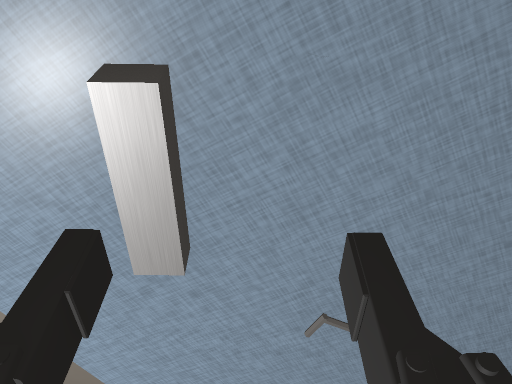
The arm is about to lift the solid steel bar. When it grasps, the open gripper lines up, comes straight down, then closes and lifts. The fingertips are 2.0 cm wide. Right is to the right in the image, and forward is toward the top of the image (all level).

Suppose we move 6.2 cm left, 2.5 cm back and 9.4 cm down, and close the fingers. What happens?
It's held firmly, and lifts cleanly.

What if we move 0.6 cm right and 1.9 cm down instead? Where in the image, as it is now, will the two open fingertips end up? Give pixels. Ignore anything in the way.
(139, 215) and (349, 217)

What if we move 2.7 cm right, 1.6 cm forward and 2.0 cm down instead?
(194, 177) and (417, 180)

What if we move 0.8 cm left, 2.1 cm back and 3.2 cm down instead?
(122, 233) and (303, 236)

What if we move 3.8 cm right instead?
(226, 253) and (462, 256)

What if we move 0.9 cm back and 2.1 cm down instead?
(129, 230) and (330, 232)

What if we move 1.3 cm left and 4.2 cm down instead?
(107, 178) and (292, 180)

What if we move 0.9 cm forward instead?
(100, 231) and (346, 234)

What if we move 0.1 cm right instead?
(109, 252) and (343, 254)
